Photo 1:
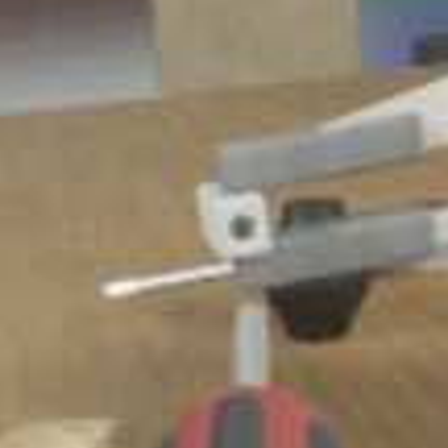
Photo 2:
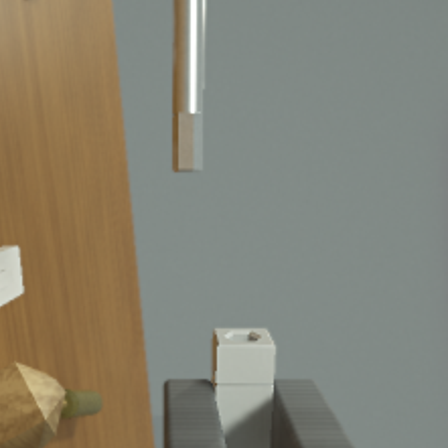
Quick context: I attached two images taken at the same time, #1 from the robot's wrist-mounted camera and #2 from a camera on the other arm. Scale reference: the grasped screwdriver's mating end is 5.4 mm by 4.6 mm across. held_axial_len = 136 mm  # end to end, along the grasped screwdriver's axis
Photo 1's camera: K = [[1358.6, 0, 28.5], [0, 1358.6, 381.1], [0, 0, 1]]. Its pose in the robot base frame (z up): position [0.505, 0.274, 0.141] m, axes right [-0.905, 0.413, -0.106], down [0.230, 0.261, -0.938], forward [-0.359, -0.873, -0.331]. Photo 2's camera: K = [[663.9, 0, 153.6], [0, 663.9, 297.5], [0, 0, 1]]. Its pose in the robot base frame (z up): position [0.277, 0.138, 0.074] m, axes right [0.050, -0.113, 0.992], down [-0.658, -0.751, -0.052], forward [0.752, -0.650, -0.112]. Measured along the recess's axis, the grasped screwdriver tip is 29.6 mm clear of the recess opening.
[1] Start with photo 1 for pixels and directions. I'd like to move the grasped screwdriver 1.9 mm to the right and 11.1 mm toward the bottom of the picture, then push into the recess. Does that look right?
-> No. That move goes the wrong way. Swing the grasped screwdriver's back end 8.1° to the right, pivoting on its leading end. Twist it 10.7° anticlockwise, as seen from its back end. Shift the grasped screwdriver 1.9 mm to the right and 11.1 mm toward the top of the picture. Then guide it straight in.
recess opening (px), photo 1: (242, 230)
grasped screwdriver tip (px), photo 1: (251, 317)
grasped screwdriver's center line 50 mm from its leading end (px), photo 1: (249, 401)
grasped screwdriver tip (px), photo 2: (187, 171)
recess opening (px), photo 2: (243, 336)
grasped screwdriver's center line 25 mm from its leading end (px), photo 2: (188, 25)
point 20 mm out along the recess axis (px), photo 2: (247, 229)
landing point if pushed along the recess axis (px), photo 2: (185, 329)
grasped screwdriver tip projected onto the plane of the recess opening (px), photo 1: (230, 285)
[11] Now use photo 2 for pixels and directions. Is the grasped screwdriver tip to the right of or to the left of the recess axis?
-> left
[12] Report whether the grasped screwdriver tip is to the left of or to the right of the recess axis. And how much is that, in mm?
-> left, 10.8 mm
